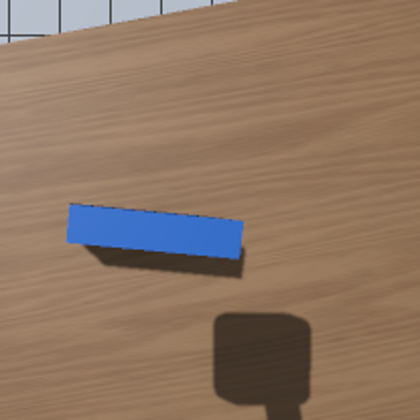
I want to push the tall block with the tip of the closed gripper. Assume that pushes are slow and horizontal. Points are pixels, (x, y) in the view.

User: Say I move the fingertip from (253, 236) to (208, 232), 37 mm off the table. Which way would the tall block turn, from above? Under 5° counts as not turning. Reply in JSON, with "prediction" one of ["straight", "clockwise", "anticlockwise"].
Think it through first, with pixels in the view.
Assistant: In the view, it goes mostly left.
The center of mass is at (143, 227).
The push's line passes through the center of mass.
Pushing left, through the center of mass, slides it with almost no turn.
Answer: {"prediction": "straight"}
